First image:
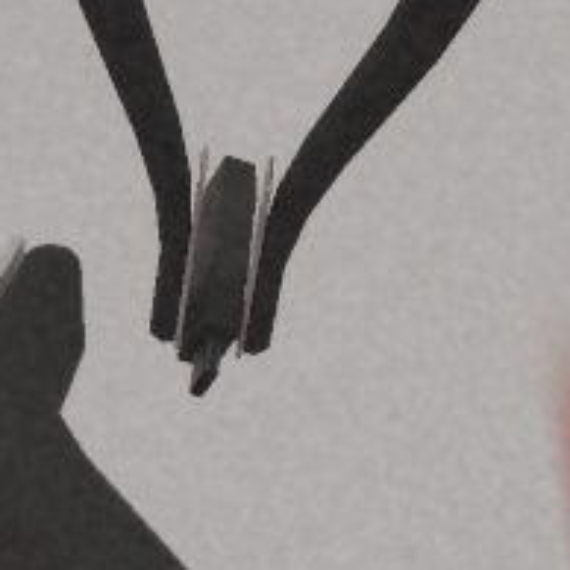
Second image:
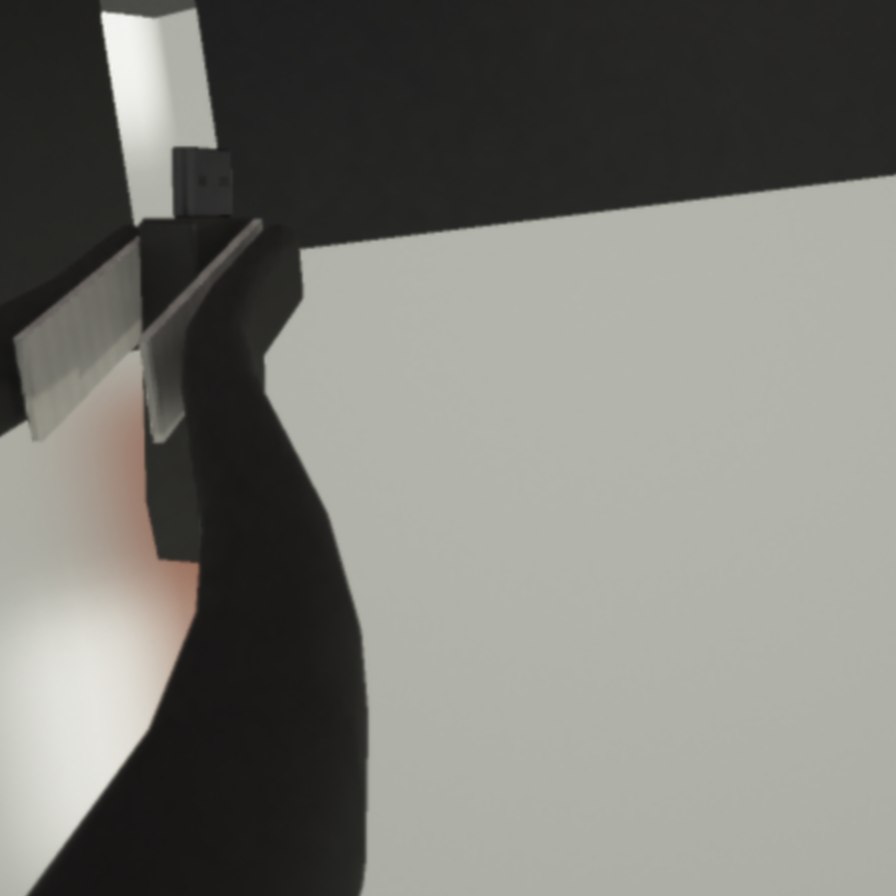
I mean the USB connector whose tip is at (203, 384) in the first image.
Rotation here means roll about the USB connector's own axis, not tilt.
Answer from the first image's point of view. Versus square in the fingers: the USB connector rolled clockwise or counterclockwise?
Clockwise

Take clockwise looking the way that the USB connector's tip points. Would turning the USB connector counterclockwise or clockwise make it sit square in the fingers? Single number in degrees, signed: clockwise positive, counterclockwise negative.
15
